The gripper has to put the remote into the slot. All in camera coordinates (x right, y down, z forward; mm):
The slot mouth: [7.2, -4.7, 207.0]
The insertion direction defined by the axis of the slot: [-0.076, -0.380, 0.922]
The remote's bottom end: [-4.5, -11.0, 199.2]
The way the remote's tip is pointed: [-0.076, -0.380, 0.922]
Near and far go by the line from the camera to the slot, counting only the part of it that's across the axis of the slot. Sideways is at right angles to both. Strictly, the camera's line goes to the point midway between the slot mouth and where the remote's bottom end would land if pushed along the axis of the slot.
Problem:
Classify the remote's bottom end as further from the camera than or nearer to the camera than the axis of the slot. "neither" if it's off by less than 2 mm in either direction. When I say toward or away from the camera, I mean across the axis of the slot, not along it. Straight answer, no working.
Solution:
Nearer
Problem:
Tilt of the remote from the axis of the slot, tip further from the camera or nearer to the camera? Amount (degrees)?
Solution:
0 deg
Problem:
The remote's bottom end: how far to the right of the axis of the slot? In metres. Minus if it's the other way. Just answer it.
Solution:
-0.0098
